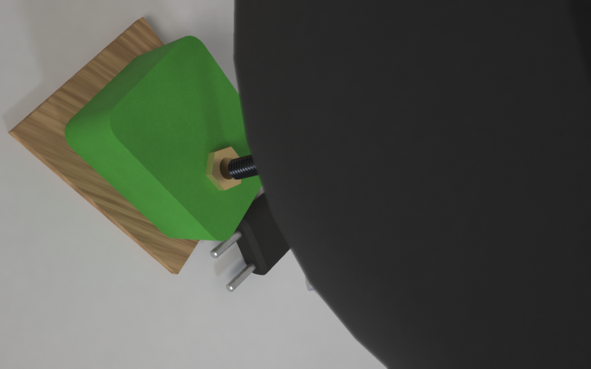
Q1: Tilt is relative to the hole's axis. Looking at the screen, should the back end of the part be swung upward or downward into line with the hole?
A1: downward
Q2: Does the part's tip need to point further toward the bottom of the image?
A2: No
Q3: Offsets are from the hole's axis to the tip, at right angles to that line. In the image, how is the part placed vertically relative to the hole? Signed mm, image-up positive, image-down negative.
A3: -1 mm
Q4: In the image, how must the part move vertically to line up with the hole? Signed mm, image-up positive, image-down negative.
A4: +1 mm
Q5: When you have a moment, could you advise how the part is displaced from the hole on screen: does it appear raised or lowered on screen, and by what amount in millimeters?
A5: Lowered, 1 mm
